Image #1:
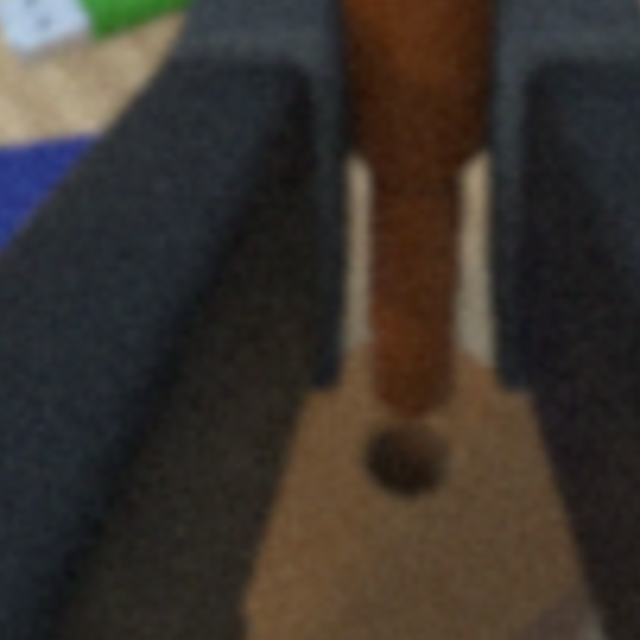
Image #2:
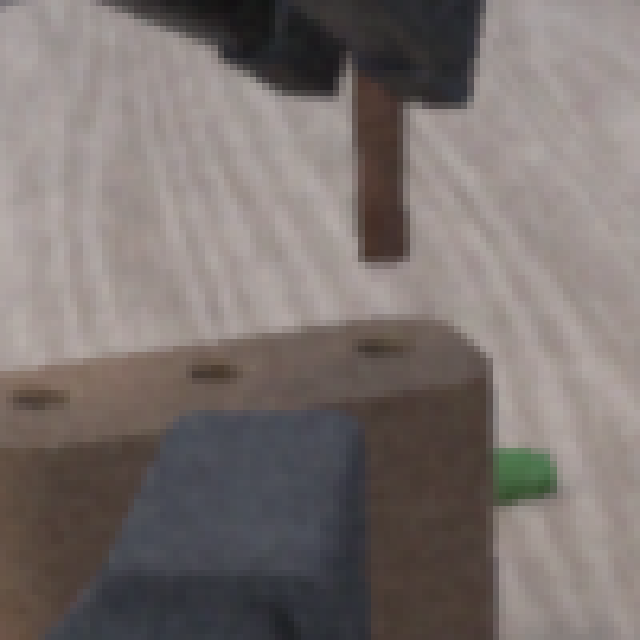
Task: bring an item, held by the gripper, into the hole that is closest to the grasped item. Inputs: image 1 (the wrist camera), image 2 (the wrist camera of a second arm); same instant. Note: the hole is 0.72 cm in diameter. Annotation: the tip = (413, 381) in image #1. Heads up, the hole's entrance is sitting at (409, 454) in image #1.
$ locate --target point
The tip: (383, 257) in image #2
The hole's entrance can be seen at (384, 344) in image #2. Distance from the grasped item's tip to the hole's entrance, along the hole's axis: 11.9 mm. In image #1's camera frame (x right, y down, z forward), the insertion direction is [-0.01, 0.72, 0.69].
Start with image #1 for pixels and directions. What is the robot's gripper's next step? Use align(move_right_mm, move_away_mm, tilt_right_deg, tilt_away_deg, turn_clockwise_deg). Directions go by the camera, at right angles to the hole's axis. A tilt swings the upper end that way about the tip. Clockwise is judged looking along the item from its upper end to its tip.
align(-0.2, -0.2, 0, 0, 0)

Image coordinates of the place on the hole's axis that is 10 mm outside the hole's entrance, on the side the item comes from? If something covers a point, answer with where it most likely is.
(410, 395)

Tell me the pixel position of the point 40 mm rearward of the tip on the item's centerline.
(418, 48)

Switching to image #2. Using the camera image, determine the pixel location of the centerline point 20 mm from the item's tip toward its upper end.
(378, 106)

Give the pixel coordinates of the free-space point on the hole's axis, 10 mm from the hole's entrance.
(382, 271)

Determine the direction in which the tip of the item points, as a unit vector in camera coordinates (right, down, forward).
[0.01, 0.95, 0.32]

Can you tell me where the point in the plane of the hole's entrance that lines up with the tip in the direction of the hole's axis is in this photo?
(386, 344)

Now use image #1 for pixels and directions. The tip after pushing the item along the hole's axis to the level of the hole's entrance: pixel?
(411, 452)

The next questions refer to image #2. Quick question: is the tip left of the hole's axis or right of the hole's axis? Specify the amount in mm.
Right, 0.3 mm

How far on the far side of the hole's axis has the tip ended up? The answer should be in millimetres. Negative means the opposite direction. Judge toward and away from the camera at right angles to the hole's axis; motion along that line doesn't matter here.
0.0
